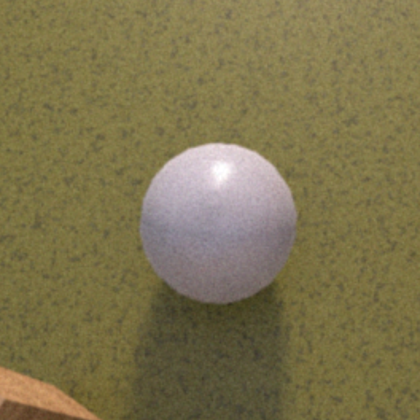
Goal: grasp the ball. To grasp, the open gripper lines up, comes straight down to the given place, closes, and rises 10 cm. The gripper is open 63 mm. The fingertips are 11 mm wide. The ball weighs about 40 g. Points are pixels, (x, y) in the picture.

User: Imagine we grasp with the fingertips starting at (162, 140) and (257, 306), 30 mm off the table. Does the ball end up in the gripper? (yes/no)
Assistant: yes
